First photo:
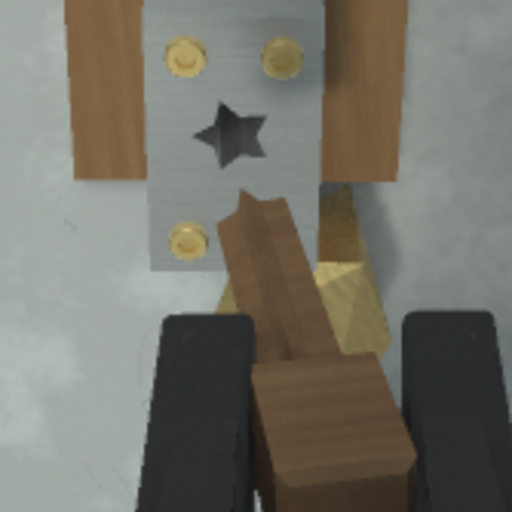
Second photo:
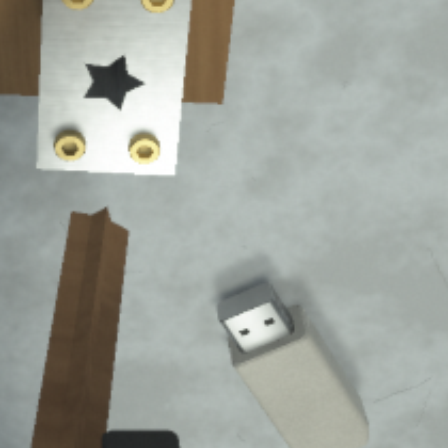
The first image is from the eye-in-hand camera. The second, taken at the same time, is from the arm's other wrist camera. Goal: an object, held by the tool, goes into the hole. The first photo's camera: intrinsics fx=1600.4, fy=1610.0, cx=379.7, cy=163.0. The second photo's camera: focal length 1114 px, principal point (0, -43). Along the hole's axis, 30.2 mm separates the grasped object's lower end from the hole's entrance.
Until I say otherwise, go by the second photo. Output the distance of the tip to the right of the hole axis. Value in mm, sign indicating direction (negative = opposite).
-3
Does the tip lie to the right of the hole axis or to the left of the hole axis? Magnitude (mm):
left, 3 mm
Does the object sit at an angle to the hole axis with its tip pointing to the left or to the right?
right
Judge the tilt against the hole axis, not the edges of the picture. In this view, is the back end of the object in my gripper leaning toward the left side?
Yes
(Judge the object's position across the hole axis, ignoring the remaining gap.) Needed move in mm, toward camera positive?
6 mm
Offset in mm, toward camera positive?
-6 mm
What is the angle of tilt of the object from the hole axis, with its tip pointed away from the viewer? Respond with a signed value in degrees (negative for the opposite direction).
-9
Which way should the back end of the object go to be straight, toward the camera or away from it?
Toward the camera, by 9°.
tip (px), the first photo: (254, 220)
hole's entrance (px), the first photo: (233, 136)
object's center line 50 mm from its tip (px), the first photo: (324, 446)
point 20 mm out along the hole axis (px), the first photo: (231, 217)
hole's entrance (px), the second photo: (111, 82)
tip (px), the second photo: (97, 226)
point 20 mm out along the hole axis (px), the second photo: (116, 151)
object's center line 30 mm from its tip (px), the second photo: (70, 412)
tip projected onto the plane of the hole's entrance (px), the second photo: (92, 113)
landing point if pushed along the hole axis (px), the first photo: (254, 96)
